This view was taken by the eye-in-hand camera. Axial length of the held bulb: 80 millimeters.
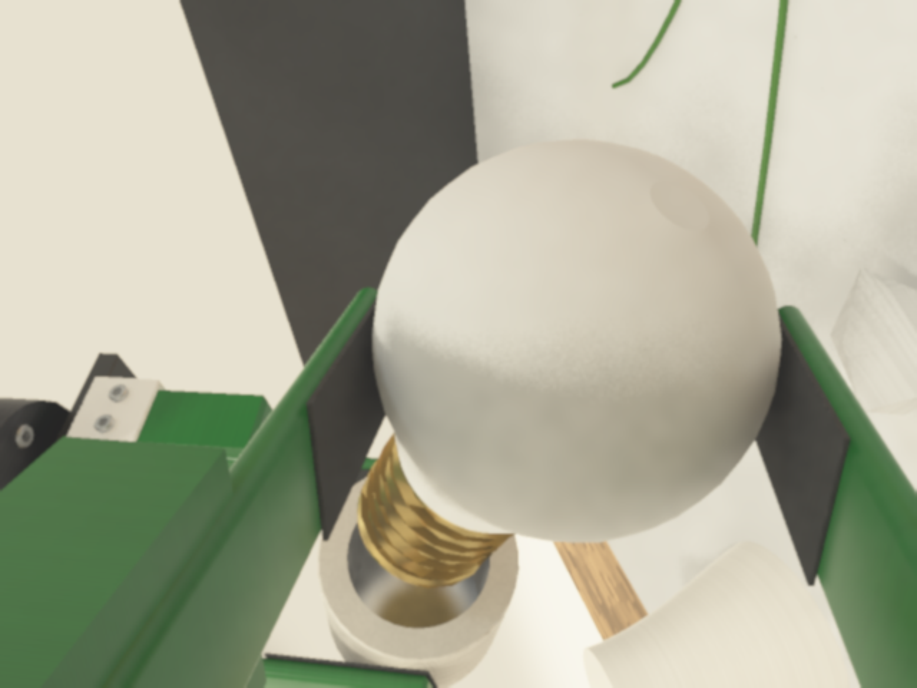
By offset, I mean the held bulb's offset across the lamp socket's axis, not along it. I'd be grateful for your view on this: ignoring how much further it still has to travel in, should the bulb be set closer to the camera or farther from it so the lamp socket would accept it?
closer

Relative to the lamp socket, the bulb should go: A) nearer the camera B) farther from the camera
A

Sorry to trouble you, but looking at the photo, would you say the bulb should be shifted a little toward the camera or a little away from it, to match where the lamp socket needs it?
toward

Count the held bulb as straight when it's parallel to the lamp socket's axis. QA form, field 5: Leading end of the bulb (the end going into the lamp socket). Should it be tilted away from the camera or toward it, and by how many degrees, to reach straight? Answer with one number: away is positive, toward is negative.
3°

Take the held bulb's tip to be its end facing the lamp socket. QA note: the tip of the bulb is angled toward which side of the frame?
Left

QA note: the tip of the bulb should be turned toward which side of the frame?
Right

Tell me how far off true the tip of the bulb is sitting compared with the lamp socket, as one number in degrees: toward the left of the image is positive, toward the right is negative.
16°
